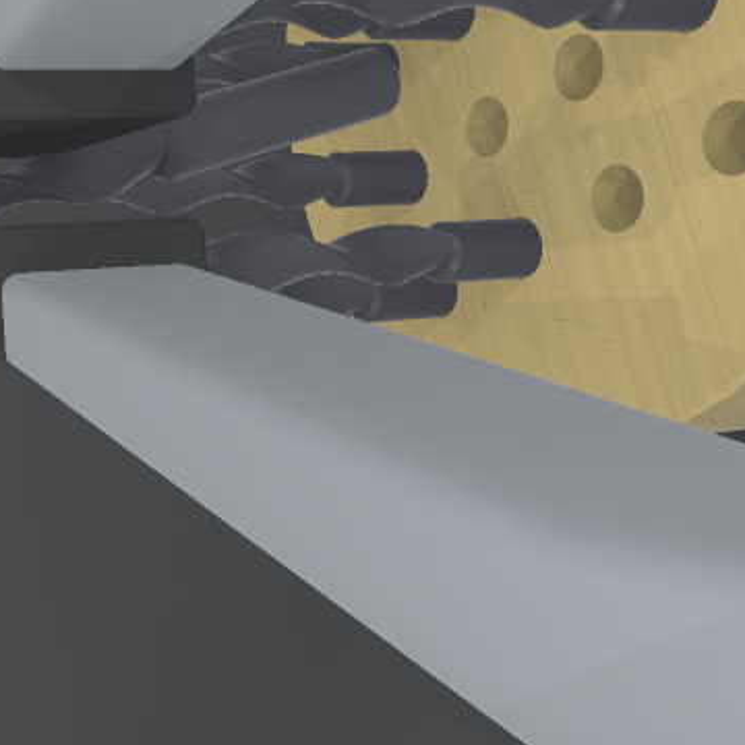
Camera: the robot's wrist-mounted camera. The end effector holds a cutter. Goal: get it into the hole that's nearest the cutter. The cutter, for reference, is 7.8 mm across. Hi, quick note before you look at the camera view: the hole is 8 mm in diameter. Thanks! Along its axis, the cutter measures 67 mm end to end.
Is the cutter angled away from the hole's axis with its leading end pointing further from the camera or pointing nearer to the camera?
further

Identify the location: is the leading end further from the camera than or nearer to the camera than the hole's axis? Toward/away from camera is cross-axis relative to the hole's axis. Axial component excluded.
nearer

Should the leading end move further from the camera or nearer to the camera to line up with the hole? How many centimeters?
0.2 cm further

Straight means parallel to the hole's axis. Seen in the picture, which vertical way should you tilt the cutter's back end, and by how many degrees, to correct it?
Up, 13°

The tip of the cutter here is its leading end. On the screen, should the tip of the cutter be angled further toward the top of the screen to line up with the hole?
No

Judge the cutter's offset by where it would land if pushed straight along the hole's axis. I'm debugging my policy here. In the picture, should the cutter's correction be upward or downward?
Upward

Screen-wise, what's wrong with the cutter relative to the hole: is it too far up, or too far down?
It's too far down on the screen.
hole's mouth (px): [578, 67]
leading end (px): [381, 80]
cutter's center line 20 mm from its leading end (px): [233, 123]
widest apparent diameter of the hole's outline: 68 px
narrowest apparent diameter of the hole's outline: 49 px
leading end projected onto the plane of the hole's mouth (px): [591, 79]
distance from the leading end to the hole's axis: 0.3 cm
